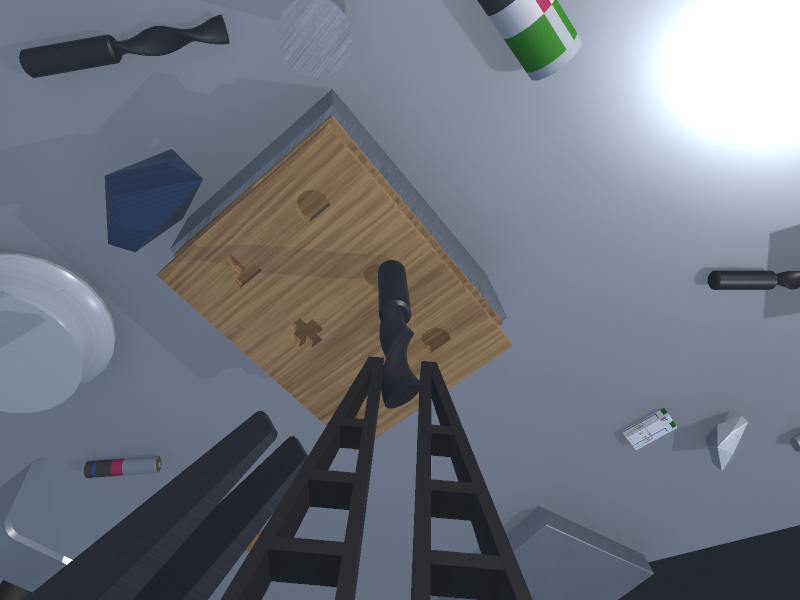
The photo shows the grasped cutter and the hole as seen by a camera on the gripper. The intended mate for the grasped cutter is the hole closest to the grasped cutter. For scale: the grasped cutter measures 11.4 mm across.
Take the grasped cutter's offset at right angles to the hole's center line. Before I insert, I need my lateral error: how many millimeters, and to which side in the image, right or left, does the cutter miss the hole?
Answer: 5.7 mm, right
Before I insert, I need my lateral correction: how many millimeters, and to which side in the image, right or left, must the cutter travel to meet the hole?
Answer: 5.7 mm, left
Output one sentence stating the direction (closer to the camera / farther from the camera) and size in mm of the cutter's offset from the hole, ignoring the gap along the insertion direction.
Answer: The cutter is 3.6 mm closer to the camera.
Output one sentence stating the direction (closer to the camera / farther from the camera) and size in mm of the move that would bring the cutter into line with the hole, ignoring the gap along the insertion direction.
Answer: Move it 3.6 mm farther from the camera.
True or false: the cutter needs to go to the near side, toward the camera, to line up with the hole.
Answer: False
